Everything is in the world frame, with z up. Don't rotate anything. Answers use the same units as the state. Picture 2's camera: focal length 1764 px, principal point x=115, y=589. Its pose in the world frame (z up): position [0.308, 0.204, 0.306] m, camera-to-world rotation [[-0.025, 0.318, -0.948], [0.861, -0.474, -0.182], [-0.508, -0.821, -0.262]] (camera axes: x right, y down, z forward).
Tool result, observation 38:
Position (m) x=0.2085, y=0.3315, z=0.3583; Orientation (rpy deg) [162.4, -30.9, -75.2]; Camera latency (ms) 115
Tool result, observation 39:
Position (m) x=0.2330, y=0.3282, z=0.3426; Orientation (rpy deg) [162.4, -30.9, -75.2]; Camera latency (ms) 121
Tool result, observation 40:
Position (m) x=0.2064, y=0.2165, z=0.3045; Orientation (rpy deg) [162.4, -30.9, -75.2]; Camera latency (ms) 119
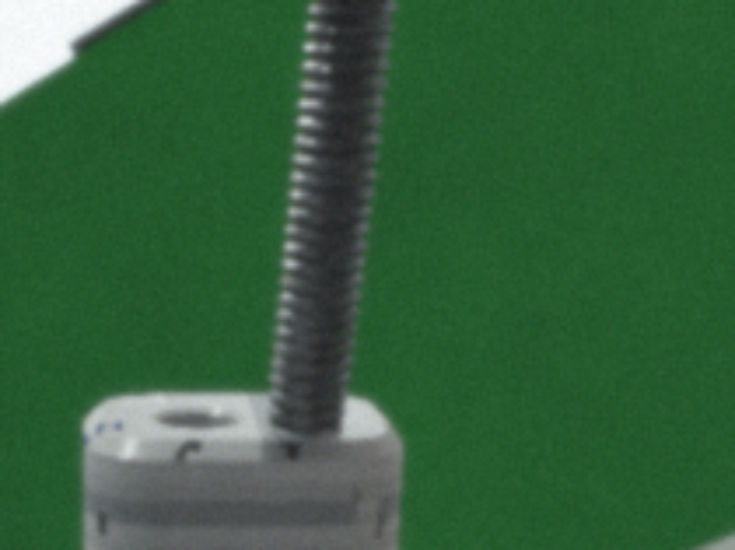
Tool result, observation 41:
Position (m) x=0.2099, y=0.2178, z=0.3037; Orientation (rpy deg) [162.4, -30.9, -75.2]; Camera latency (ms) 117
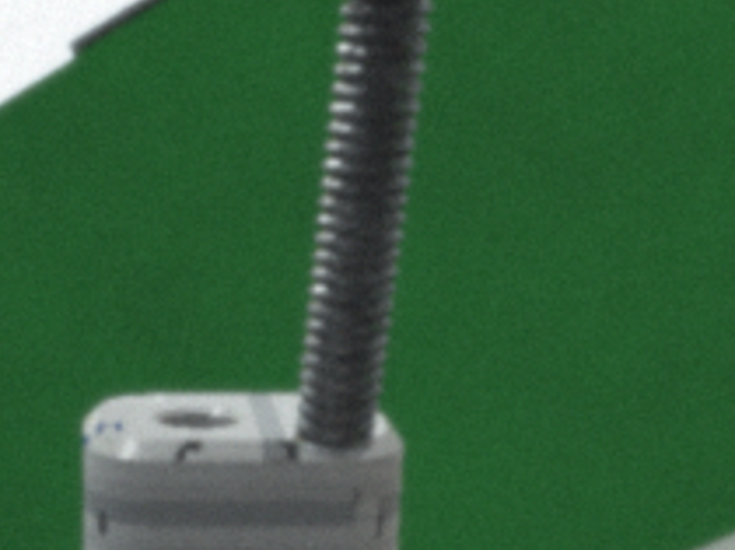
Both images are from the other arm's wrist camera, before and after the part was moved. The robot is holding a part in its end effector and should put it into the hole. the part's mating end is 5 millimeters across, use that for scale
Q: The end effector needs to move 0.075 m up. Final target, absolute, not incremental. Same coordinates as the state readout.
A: x=0.2099, y=0.2178, z=0.3787

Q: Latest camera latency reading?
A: 117 ms

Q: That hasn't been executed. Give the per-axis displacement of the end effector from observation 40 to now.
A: x=0.0035, y=0.0013, z=-0.0008

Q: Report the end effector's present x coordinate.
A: 0.2099 m
